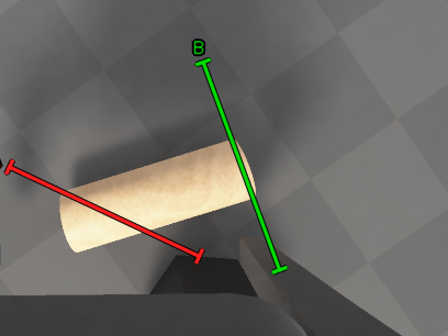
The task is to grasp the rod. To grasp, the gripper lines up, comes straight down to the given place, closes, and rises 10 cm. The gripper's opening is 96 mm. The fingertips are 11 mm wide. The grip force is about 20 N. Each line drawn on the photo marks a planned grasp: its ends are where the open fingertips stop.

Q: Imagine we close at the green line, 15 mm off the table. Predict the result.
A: It's held firmly, and lifts cleanly.
